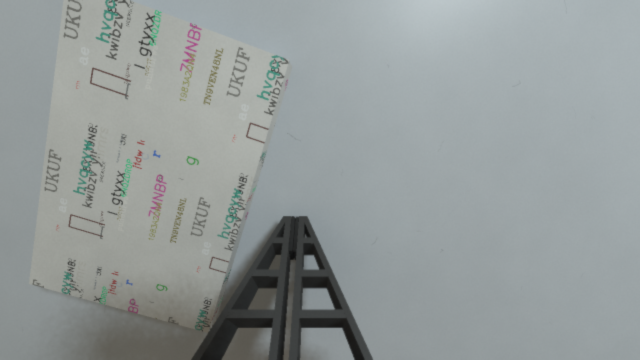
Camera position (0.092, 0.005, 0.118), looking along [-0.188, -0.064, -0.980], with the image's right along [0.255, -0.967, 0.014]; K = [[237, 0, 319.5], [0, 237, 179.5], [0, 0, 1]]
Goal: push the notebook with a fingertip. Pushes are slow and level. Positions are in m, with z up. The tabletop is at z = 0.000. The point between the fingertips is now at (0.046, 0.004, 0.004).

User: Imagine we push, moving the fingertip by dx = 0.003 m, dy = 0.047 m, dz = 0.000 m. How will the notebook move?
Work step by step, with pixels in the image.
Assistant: The push goes from (295, 221) to (203, 193).
In the image, it goes mostly left.
The center of mass is at (156, 179).
The push's line passes through the center of mass.
Pushing left, through the center of mass, slides it with almost no turn.
Answer: It slides along with almost no turn.

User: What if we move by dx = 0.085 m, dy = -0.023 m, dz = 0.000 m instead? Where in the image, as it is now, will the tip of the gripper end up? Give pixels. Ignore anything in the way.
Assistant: (390, 59)
